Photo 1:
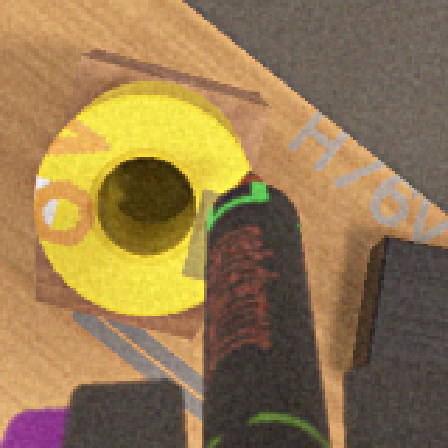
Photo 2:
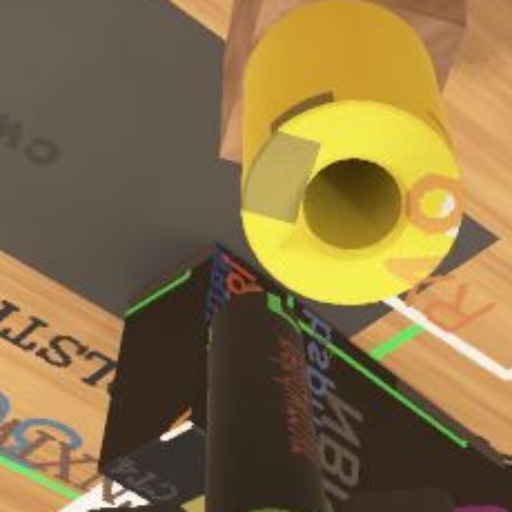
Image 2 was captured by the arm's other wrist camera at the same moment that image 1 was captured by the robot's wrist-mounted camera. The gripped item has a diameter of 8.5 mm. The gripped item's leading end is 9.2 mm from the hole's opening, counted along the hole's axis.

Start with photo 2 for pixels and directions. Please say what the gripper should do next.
Tilt the gripped item's back end 12° to the far side, pivoting on its leading end. Shift the gripped item 11 mm right and 4 mm to the near side. Then slide it straight in.
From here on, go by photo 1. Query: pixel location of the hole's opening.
(146, 207)
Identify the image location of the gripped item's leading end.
(250, 175)
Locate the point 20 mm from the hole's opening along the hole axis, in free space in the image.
(141, 234)
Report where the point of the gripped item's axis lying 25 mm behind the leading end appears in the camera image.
(255, 265)
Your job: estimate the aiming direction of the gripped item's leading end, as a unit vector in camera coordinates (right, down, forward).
[-0.06, -0.41, 0.91]
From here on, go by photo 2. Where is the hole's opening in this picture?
(352, 208)
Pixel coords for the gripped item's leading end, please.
(252, 286)
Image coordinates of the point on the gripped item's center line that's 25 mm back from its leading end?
(257, 370)
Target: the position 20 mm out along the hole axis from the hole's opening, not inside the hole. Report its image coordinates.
(363, 302)
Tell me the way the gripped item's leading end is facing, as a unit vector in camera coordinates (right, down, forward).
[-0.06, -0.41, 0.91]
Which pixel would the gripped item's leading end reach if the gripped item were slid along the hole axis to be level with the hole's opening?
(252, 244)
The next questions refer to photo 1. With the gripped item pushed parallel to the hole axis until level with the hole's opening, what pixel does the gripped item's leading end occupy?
(246, 166)
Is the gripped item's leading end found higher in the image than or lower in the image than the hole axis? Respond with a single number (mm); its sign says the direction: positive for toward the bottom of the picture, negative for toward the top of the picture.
-4
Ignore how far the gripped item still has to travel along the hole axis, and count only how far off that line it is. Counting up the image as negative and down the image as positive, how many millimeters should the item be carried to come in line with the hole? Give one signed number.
+4 mm
